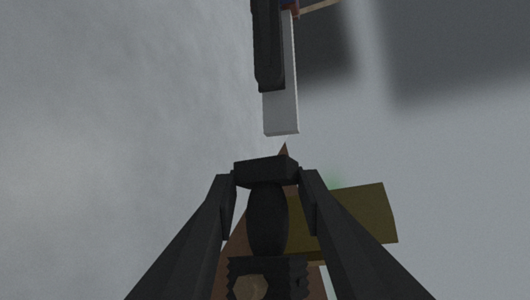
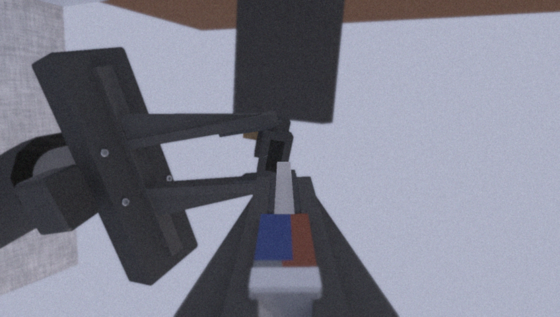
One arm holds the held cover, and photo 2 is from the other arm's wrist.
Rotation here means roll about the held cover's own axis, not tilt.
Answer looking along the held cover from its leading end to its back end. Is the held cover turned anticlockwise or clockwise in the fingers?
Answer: Clockwise
